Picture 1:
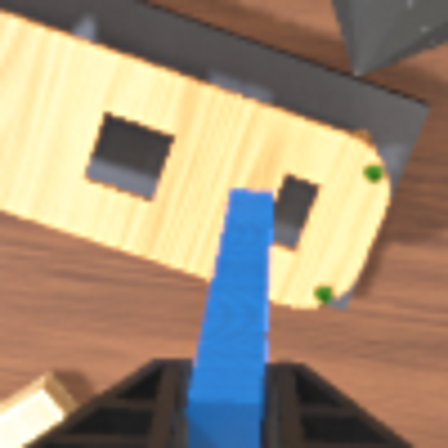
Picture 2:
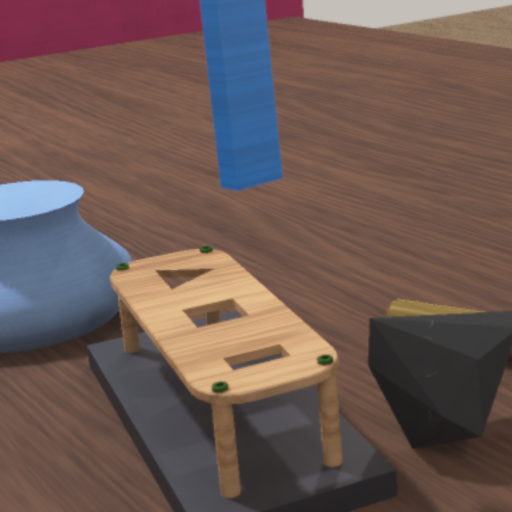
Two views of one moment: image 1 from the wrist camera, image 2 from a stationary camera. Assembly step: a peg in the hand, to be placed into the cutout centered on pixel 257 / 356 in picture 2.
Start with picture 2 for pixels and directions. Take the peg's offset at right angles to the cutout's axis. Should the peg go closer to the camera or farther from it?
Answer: Closer
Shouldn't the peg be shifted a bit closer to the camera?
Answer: Yes
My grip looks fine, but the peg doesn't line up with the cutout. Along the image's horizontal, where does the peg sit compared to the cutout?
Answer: To the right of it.
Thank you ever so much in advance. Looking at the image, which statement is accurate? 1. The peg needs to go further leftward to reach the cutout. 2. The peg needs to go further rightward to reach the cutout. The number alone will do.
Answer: 1
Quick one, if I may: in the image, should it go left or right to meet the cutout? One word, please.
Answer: left
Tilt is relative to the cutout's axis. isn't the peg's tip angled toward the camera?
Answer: yes
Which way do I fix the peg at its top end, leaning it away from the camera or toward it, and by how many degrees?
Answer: Toward the camera, 3°
